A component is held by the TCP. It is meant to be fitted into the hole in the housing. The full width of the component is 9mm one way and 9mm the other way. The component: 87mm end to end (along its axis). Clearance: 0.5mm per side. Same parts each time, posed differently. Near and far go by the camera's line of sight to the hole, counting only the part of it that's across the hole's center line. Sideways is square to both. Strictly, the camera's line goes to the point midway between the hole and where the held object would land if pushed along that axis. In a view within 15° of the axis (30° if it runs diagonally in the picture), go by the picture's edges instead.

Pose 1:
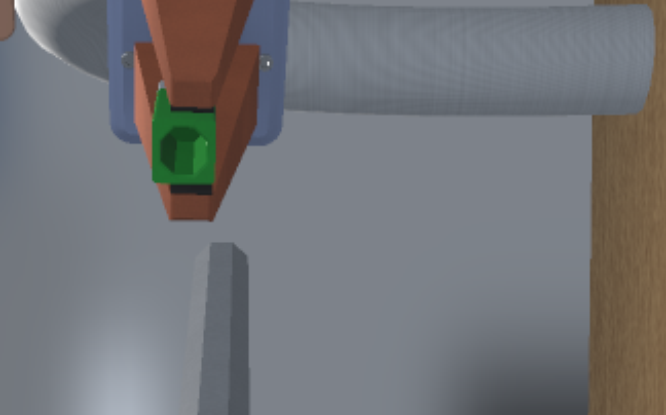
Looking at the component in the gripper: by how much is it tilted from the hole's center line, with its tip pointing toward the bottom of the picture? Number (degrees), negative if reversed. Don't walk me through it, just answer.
0.0

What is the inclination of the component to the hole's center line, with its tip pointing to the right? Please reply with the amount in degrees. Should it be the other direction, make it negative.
1.3

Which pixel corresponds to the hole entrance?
(183, 152)

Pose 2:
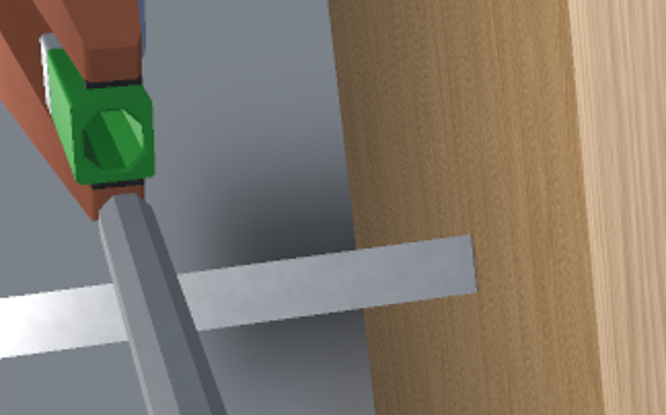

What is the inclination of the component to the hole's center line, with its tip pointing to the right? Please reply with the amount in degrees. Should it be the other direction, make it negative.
2.5

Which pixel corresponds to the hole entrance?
(113, 141)

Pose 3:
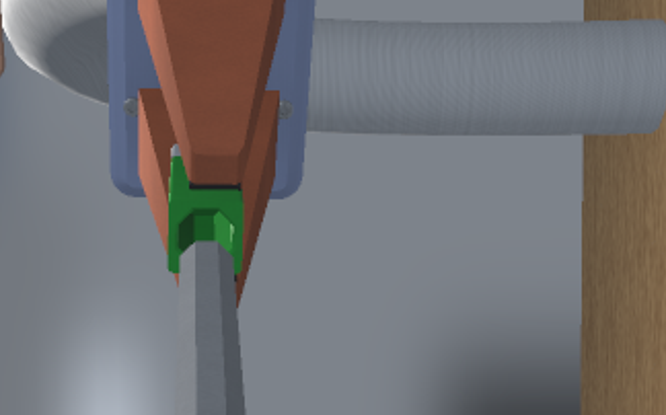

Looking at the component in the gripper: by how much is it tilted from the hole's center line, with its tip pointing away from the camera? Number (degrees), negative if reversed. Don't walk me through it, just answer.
0.0

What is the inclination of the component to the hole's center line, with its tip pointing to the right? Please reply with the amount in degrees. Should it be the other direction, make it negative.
0.0

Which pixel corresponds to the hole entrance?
(205, 237)

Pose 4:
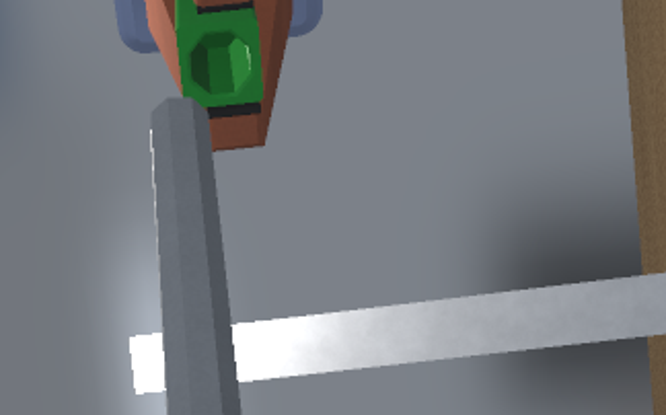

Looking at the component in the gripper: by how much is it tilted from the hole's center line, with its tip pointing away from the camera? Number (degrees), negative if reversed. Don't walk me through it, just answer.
-15.0

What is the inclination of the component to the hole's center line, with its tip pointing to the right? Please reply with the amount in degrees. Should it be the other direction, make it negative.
-1.5

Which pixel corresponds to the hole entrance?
(220, 64)

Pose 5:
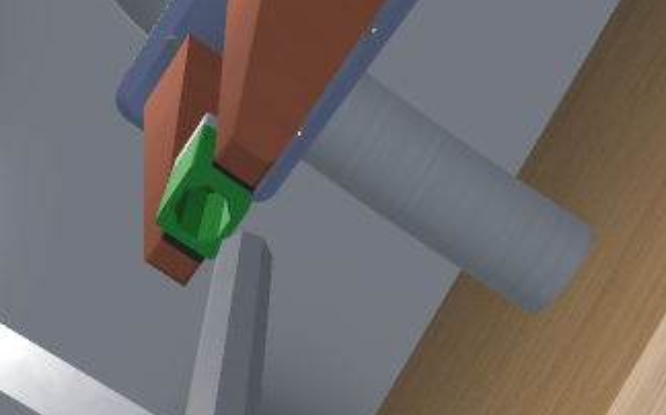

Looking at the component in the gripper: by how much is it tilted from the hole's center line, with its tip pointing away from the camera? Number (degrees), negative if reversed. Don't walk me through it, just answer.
0.0

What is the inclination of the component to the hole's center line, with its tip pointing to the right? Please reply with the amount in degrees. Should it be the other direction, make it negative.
0.0

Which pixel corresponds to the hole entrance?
(202, 214)

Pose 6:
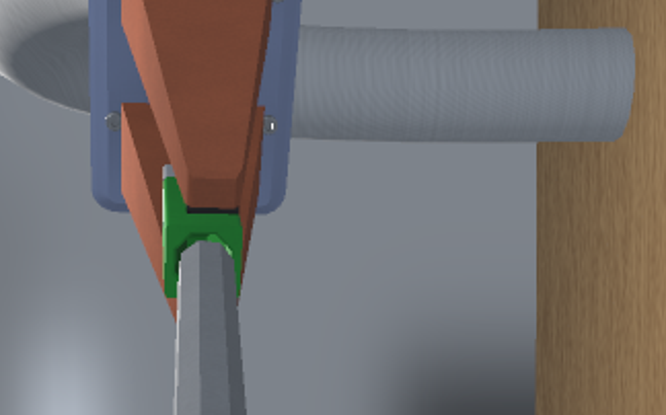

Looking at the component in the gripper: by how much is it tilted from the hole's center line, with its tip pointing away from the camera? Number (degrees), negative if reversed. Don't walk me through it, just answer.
0.3

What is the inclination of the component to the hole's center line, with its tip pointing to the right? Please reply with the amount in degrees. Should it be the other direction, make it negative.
1.8

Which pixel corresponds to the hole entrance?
(203, 262)

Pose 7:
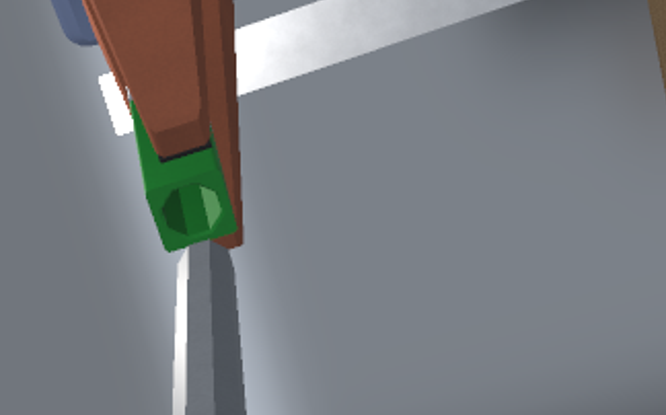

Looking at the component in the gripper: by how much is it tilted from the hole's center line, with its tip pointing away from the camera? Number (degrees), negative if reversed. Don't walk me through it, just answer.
18.0

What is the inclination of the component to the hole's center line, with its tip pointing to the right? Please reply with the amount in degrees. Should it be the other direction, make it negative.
3.6

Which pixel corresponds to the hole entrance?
(192, 212)
